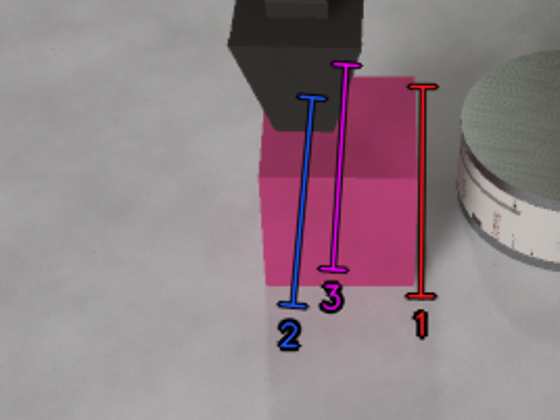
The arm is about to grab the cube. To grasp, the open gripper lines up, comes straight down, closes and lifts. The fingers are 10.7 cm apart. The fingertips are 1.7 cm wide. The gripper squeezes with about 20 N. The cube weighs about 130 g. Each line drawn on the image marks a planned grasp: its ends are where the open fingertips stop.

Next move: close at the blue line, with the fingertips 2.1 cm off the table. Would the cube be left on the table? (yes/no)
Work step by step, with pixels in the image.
Open fingertips: [292, 305] and [312, 97]
Way in: clear.
The fingers overlap it by 3.2 cm from their tips.
Width at the pads: 5.3 cm
Once gripped, the pads press on it head-on.
Weight: about 130 g
Center of mass: [340, 180], 1.3 cm horizontally from the middle of where it's gripped
The pads can hold that.
Answer: no
